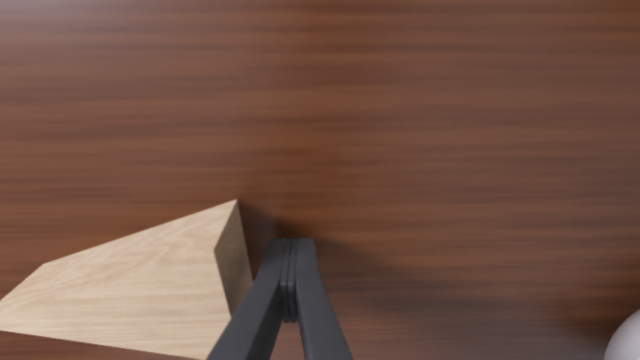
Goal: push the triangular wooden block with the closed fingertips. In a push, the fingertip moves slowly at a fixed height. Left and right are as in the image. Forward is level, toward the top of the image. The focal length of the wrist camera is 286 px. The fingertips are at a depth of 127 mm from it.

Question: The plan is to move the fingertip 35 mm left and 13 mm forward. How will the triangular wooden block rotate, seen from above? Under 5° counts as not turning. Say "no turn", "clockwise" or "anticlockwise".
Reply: anticlockwise

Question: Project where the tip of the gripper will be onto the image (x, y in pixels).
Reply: (208, 234)

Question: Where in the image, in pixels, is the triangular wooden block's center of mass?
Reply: (163, 285)

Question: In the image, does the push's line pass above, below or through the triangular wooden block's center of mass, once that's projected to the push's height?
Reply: Above it
